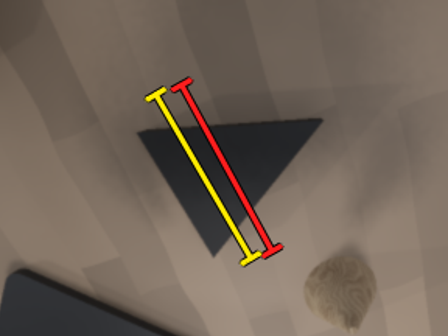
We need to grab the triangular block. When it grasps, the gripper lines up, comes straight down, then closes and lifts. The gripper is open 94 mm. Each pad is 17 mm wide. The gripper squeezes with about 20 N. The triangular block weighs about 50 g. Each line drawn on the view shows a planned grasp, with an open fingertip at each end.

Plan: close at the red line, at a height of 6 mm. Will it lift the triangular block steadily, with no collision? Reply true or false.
true
